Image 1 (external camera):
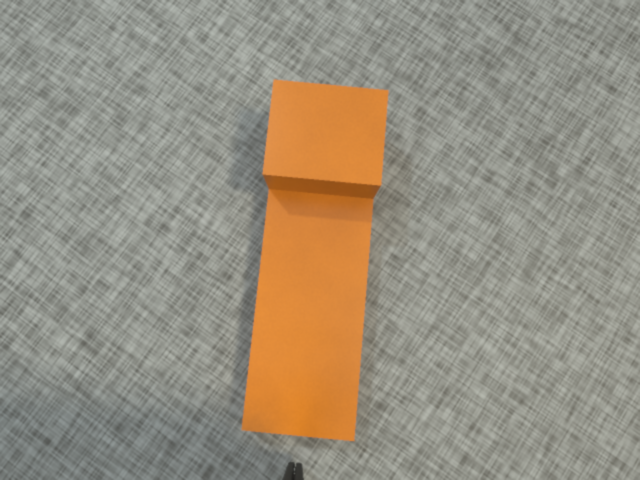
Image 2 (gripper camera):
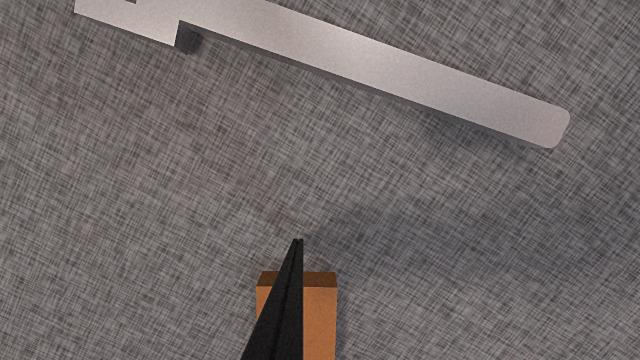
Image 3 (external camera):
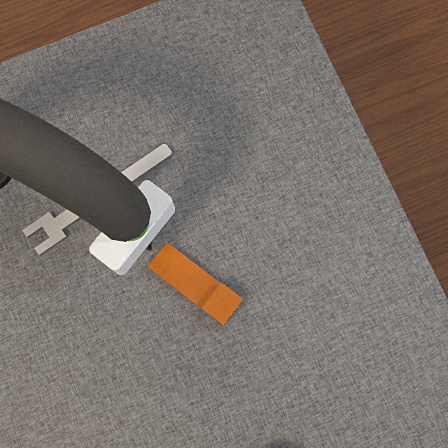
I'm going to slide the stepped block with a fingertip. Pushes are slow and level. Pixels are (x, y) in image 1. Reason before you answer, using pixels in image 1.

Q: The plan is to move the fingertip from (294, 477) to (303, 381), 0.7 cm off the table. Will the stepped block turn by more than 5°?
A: Center of mass: (317, 231)
The line of the push goes through the center of mass.
That leaves almost no lever to turn it.
Answer: No.
